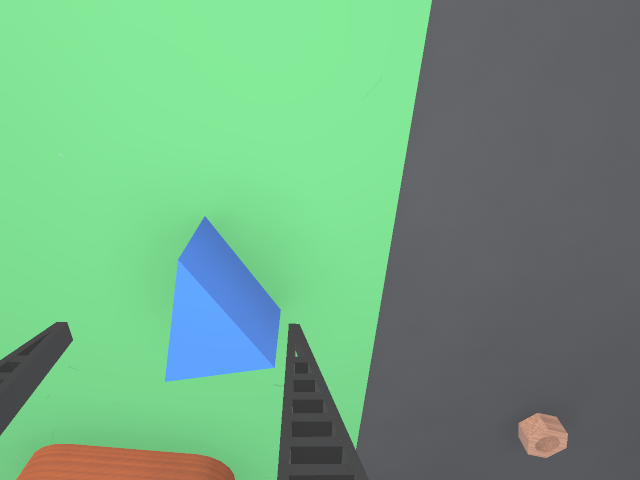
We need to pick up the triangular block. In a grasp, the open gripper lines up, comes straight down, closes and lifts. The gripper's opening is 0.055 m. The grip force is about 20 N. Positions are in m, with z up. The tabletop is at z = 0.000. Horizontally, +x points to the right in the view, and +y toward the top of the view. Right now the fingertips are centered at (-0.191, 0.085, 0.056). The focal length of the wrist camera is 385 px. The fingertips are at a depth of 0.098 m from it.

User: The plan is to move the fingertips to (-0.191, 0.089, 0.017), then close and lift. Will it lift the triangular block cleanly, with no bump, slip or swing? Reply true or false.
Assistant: true

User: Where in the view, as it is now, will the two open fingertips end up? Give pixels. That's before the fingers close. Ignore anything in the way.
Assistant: (131, 245) and (293, 247)

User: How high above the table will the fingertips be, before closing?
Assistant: 0.017 m

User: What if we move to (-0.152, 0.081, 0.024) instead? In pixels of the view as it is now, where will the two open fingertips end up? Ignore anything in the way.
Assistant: (246, 275) and (410, 277)

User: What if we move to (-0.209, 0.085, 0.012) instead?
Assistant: (86, 250) and (243, 252)

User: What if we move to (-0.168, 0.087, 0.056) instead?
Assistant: (161, 321) and (379, 322)
